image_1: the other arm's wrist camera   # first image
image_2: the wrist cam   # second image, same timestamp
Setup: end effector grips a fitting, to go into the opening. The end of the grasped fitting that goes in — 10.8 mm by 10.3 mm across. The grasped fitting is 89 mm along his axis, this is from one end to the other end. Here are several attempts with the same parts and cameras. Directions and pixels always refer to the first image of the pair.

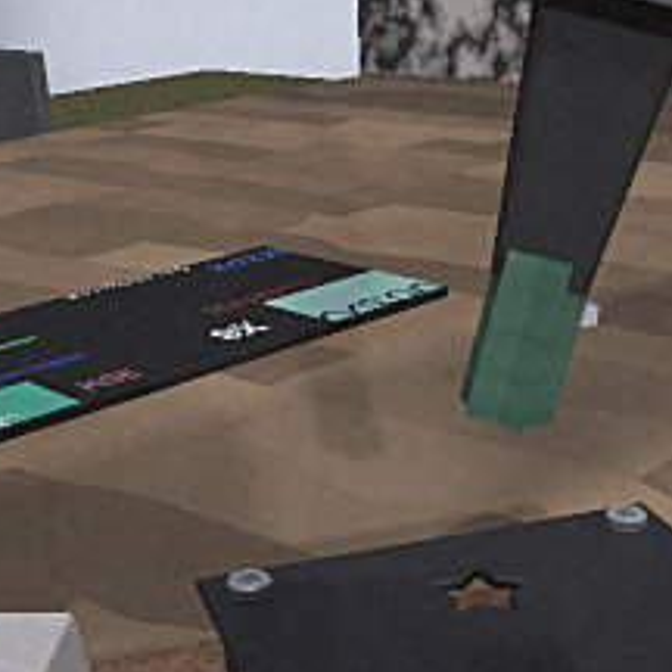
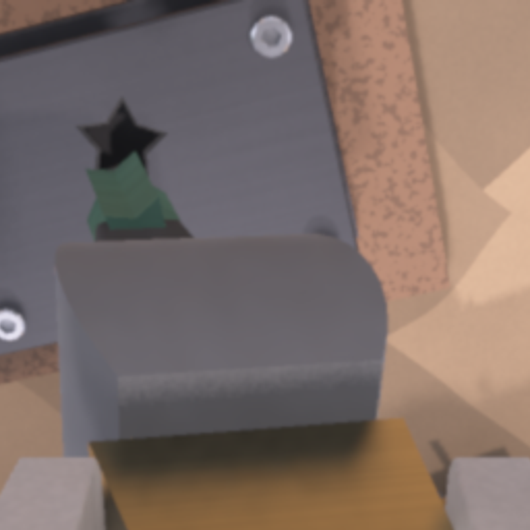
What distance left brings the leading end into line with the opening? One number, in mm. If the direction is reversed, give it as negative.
+1.9
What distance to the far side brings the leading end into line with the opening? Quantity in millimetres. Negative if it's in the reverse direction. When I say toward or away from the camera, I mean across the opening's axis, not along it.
-1.3
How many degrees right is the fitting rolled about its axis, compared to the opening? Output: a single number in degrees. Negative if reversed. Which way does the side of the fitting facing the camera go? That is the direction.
-17
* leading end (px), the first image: [501, 417]
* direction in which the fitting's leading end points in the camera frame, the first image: [-0.22, 0.87, 0.45]
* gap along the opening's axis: 20.8 mm

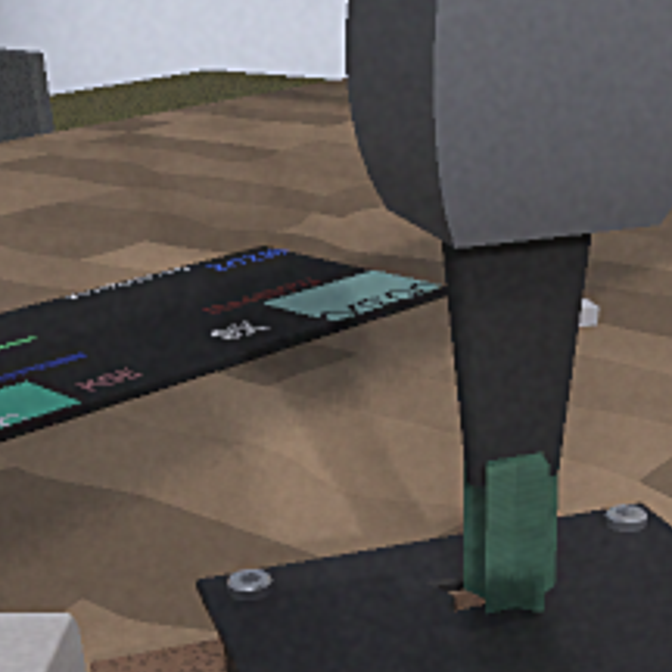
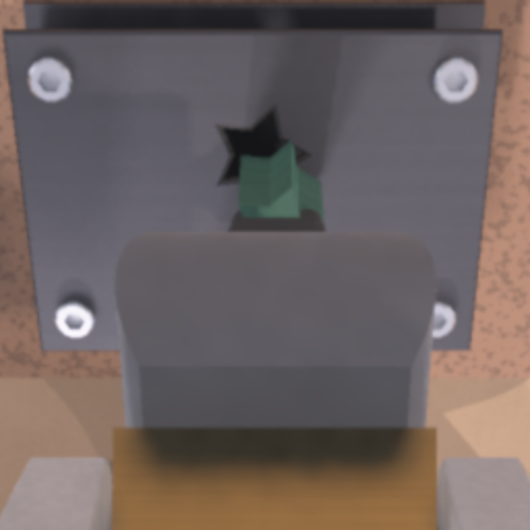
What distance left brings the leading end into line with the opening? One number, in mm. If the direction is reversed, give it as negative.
+3.5
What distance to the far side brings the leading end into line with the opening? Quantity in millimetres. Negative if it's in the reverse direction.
+2.0
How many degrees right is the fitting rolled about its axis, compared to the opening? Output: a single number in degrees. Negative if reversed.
0
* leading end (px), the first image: [510, 595]
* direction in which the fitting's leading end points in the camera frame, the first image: [0.03, 0.86, 0.51]
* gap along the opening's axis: 0.2 mm

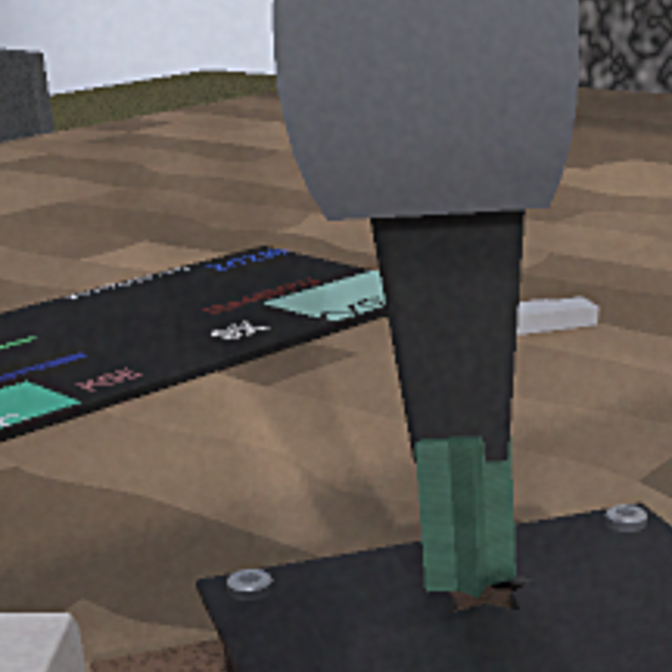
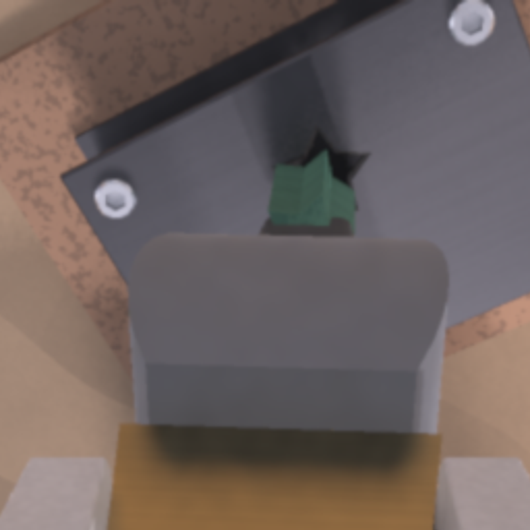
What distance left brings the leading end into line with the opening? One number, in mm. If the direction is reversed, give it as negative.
-1.6
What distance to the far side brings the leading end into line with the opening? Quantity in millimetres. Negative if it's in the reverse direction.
+1.1
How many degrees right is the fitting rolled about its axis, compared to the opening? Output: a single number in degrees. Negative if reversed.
-27
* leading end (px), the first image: [467, 579]
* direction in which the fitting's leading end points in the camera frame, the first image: [0.08, 0.88, 0.47]
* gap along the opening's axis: 1.7 mm

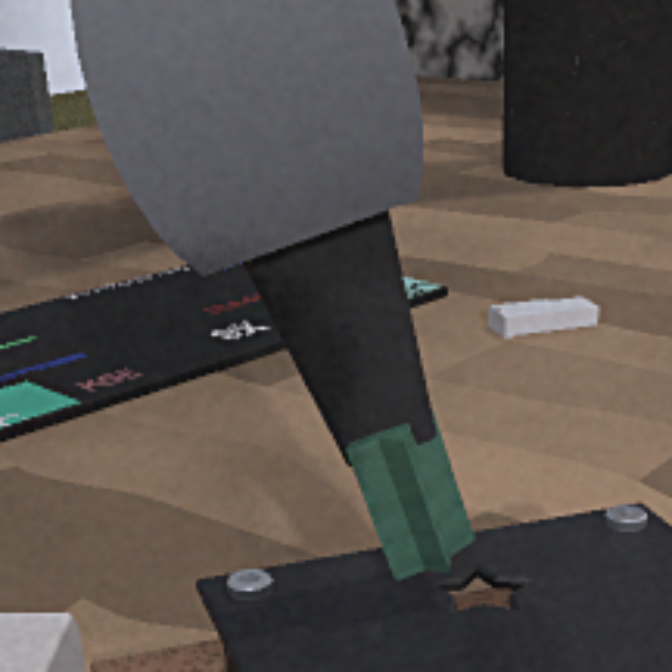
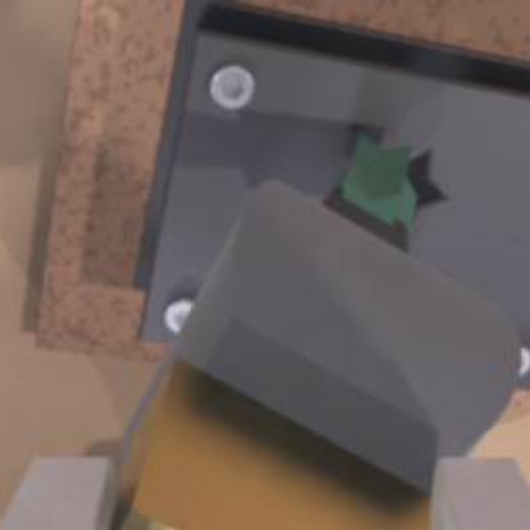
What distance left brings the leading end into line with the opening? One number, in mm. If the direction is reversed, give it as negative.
-6.1
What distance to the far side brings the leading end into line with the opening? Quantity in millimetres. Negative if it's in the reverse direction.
-1.1
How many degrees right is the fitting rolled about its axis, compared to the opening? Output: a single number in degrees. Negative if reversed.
-14
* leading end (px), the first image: [430, 554]
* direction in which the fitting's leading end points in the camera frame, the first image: [0.31, 0.76, 0.58]
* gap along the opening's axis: 3.9 mm
